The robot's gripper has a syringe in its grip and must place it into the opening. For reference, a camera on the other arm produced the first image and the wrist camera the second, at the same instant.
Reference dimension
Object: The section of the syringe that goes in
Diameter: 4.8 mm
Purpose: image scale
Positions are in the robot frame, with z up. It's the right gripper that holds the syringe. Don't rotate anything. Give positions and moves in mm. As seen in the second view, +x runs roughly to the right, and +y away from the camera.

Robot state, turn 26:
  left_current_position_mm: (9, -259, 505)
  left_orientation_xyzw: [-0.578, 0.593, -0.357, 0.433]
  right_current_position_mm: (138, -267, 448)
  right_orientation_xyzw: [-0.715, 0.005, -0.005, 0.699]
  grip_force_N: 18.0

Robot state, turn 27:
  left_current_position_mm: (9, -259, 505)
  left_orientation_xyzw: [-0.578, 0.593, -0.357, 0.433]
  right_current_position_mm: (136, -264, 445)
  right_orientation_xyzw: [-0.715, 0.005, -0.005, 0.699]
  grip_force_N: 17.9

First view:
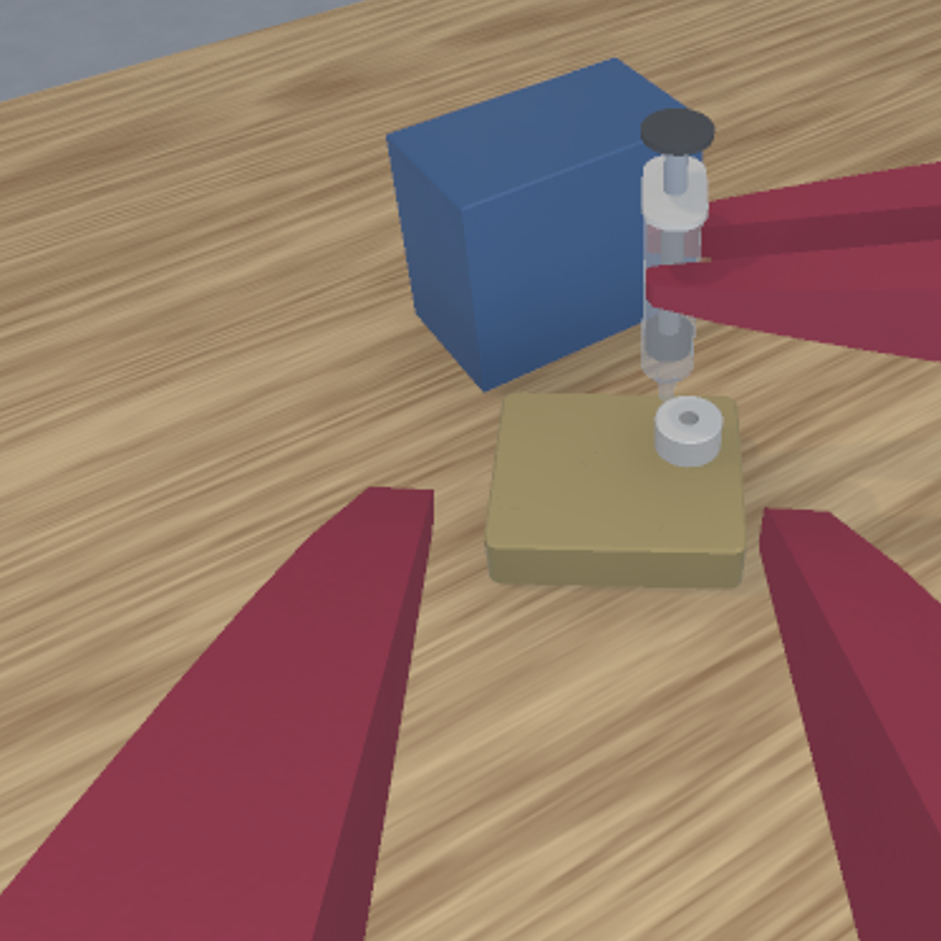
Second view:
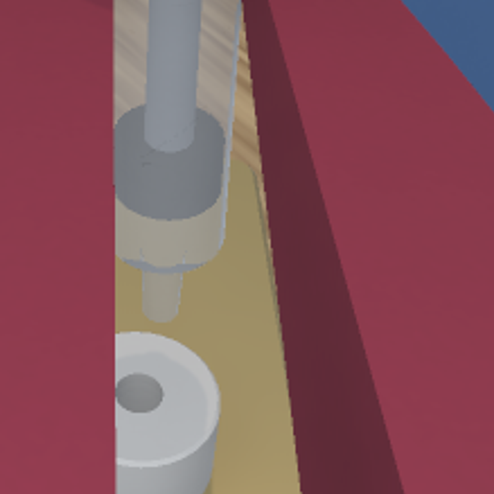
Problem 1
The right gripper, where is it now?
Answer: (136, -264, 445)
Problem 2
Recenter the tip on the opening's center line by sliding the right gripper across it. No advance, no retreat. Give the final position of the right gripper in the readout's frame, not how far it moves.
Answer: (134, -270, 445)
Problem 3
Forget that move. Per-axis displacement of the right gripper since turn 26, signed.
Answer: (-2, 3, -3)
